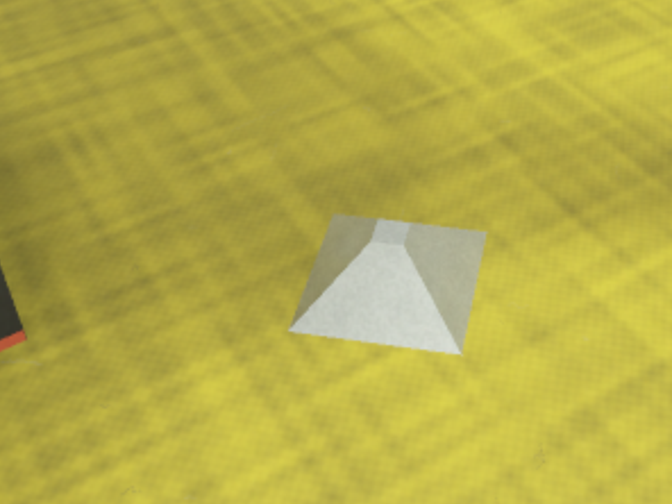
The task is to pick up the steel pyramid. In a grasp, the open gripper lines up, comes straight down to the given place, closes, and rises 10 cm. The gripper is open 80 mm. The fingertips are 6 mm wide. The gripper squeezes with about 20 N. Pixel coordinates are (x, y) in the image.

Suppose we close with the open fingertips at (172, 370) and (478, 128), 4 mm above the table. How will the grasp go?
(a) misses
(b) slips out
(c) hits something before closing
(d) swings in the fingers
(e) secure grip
b
